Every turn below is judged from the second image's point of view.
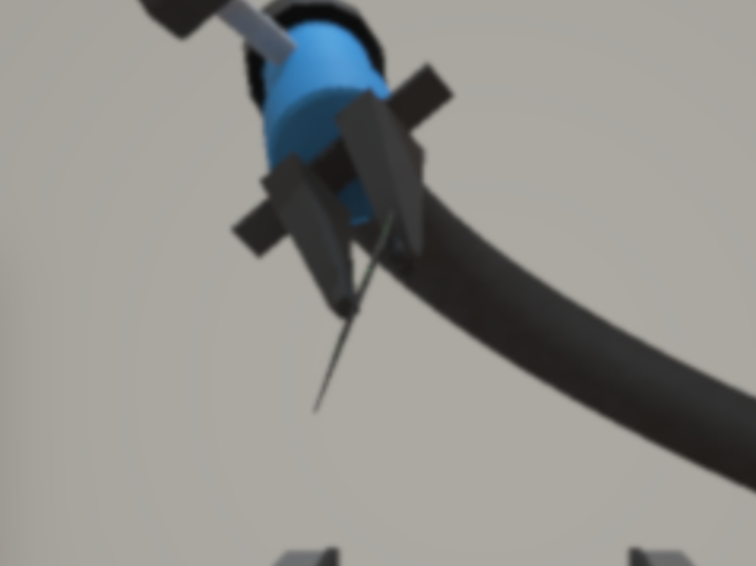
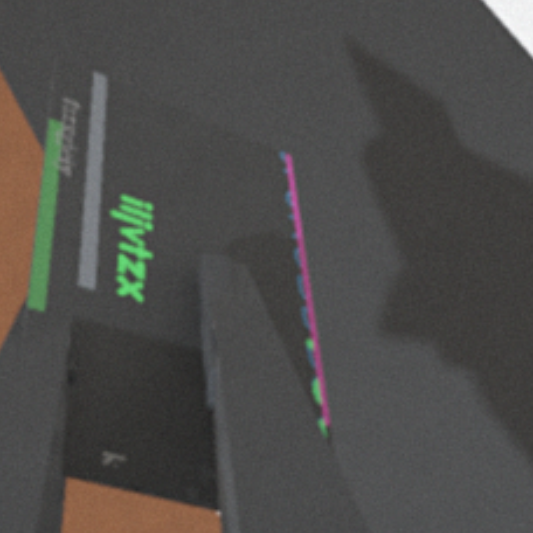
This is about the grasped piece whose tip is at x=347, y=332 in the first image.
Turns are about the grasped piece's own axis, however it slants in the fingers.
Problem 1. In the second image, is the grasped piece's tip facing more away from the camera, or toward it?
Away

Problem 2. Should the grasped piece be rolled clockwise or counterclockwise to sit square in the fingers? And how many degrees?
Counterclockwise, 28°

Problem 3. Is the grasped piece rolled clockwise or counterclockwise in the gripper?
Clockwise
